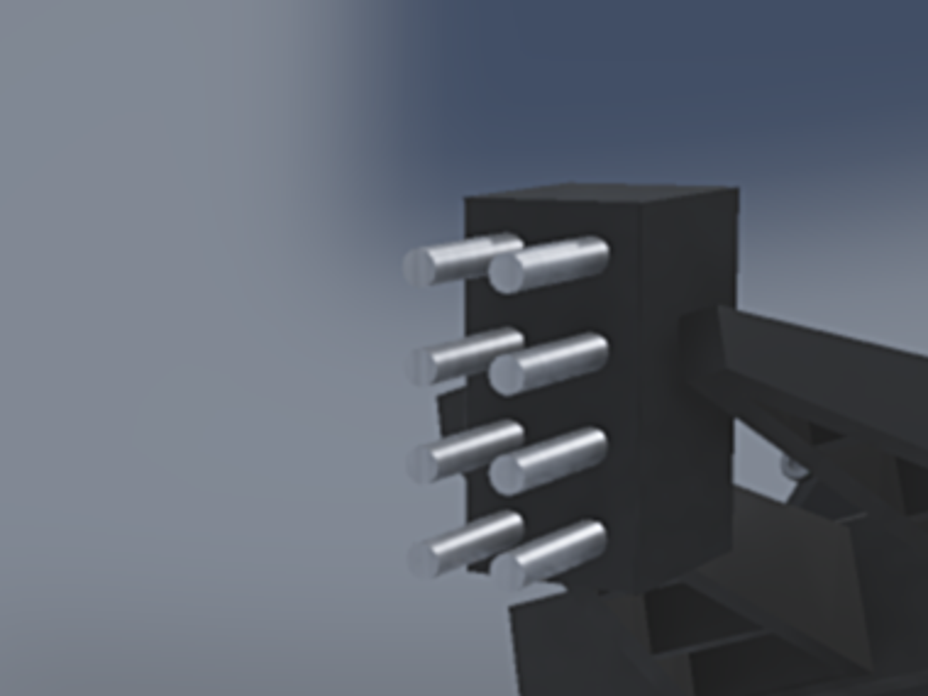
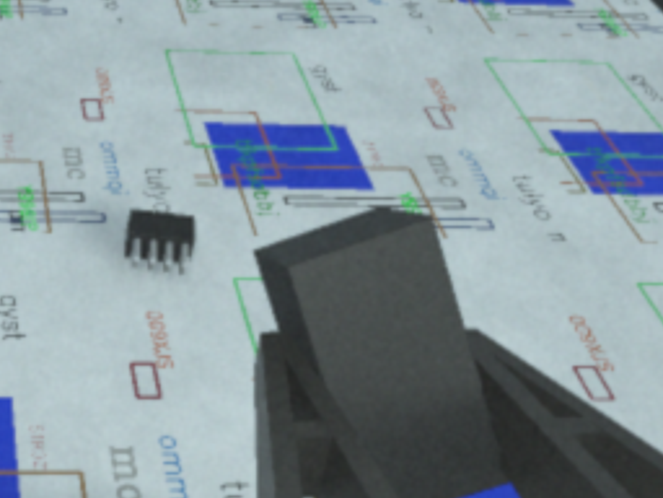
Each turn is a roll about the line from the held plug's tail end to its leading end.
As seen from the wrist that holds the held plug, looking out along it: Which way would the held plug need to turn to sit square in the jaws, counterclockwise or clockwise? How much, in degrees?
20 degrees clockwise

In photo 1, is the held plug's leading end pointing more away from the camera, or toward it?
Toward

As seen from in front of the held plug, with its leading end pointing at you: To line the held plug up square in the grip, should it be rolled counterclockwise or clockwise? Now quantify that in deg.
20 degrees counterclockwise

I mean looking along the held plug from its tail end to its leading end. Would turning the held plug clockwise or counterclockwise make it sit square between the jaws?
Clockwise
